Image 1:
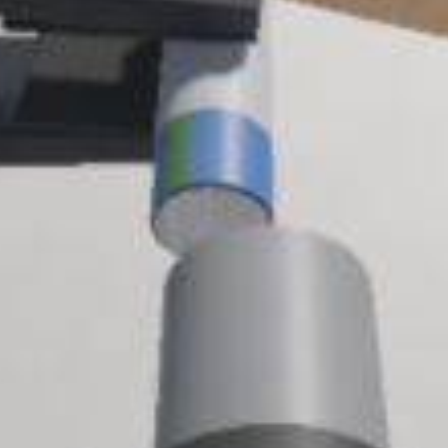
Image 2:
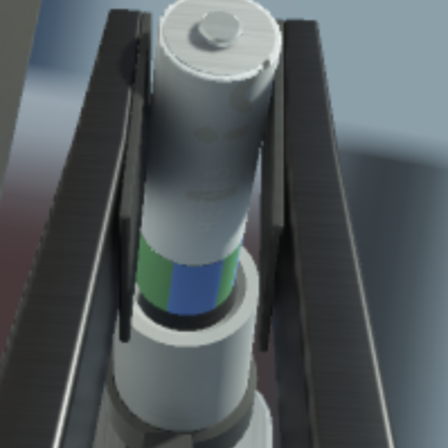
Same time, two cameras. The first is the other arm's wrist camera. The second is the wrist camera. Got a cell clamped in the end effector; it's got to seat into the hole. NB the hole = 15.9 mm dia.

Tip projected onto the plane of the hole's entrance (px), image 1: (210, 299)
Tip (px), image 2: (184, 273)
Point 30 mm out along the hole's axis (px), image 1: (264, 125)
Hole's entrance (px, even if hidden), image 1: (268, 297)
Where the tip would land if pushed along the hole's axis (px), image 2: (182, 316)
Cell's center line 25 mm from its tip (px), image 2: (200, 166)
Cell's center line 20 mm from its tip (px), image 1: (215, 111)
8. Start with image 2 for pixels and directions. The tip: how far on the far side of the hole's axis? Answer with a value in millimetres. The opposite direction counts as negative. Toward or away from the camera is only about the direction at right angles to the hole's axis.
-6.2
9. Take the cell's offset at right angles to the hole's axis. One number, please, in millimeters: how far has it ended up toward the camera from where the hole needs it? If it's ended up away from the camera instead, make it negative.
+6.2 mm
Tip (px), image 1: (212, 226)
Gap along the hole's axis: 11.6 mm
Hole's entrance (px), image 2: (185, 282)
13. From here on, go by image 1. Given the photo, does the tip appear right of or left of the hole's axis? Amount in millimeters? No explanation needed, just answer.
6.1 mm left
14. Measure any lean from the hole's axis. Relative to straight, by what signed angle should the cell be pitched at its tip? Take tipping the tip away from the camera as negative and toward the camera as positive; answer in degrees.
+3°
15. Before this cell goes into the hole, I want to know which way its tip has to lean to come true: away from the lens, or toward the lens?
Toward the lens
